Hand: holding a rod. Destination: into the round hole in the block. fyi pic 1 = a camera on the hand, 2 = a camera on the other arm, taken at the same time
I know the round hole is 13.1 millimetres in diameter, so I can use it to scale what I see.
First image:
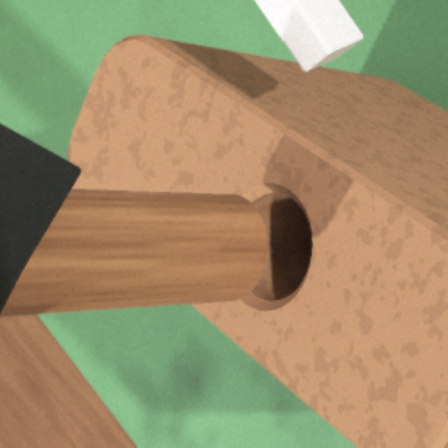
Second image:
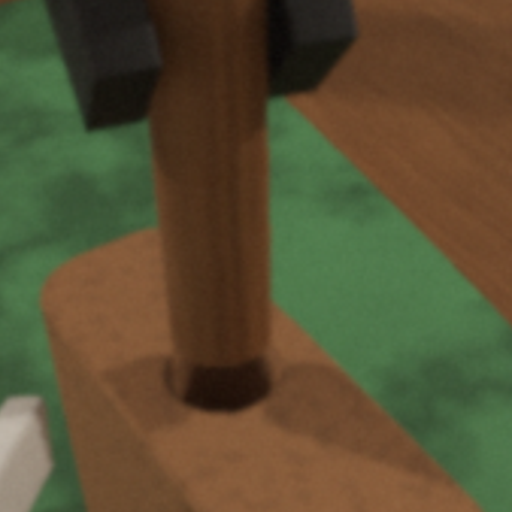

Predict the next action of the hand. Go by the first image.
It's lined up and straight, so push it straight in.
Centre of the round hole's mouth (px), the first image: (266, 246)
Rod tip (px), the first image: (228, 247)
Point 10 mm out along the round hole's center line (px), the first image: (205, 246)
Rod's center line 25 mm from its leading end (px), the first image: (51, 250)
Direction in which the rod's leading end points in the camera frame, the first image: [0.59, 0.15, 0.79]
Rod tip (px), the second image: (221, 332)
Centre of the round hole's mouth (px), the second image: (223, 370)
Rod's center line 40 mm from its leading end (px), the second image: (203, 30)
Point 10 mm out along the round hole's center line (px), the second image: (219, 309)
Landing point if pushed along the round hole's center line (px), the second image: (223, 369)
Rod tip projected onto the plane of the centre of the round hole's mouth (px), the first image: (266, 247)
